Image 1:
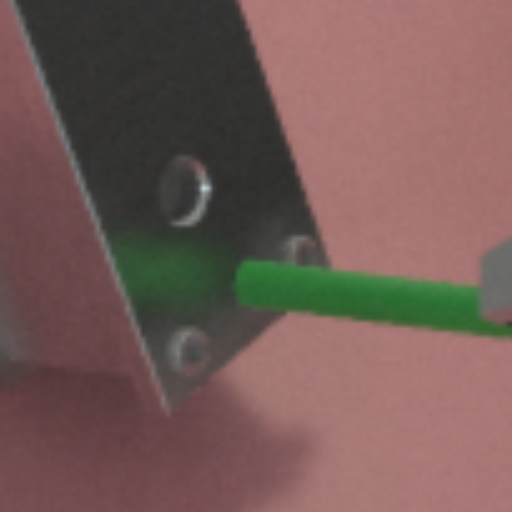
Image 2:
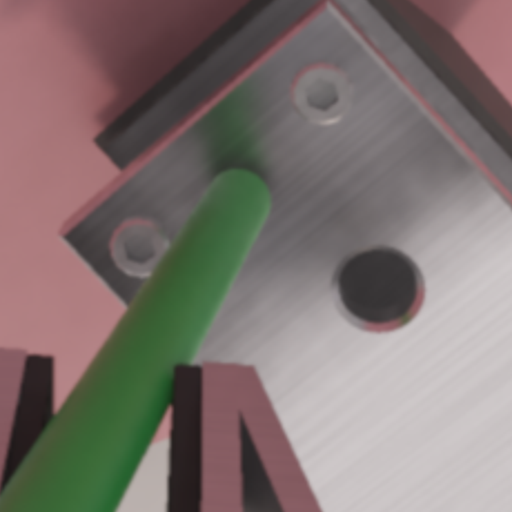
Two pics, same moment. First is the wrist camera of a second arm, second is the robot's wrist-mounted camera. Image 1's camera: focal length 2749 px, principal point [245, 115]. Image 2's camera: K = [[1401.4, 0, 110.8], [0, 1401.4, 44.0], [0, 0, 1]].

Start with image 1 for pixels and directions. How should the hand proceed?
Tilt the held rod's tail end 7° nearer to the camera, pivoting on its tip. Shift the held rod 10.0 mm toward the top of the picture and 10.7 mm nearer to the camera. Then slide it straight in.
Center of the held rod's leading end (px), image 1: [248, 283]
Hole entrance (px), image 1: [183, 191]
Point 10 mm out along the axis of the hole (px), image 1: [246, 195]
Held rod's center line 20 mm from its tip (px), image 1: [390, 300]
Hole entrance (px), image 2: [378, 289]
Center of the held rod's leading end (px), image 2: [239, 199]
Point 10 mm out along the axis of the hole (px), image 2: [383, 335]
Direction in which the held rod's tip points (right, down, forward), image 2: [0.26, -0.19, 0.95]
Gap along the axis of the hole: 1.4 mm
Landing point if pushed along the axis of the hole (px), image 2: [239, 194]
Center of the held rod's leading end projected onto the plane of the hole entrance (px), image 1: [240, 282]
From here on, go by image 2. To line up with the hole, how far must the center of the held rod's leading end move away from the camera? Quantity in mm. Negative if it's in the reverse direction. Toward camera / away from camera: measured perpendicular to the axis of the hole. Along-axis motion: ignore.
+8.2
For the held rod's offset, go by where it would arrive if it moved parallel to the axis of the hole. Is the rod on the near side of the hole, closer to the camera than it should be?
Yes
